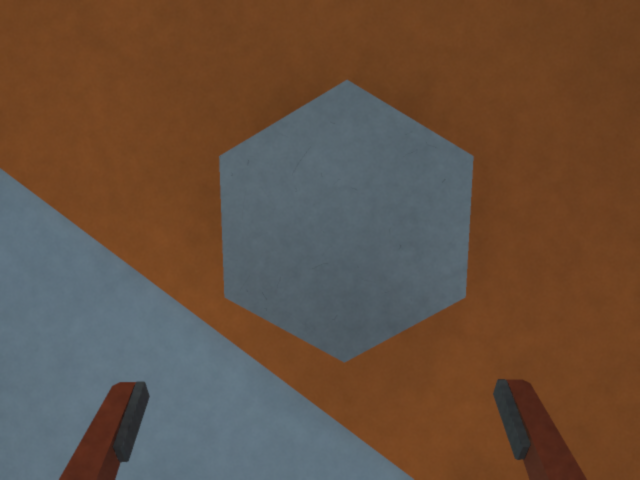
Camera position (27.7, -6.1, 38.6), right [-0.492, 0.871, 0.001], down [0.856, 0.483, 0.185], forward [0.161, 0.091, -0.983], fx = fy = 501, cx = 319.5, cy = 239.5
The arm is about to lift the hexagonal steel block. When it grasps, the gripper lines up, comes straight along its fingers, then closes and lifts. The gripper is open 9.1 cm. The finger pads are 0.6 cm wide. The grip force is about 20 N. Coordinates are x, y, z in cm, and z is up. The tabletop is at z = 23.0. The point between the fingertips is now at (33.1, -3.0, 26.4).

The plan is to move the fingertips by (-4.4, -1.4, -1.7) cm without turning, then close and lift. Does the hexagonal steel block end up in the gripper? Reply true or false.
true

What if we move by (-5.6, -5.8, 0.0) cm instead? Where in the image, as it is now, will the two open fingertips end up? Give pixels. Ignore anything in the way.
(29, 79) and (418, 77)

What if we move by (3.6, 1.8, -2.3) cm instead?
(175, 470) and (457, 468)

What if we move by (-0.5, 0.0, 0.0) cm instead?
(155, 373) and (504, 371)

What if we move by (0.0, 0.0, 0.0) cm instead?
(148, 388) and (494, 386)
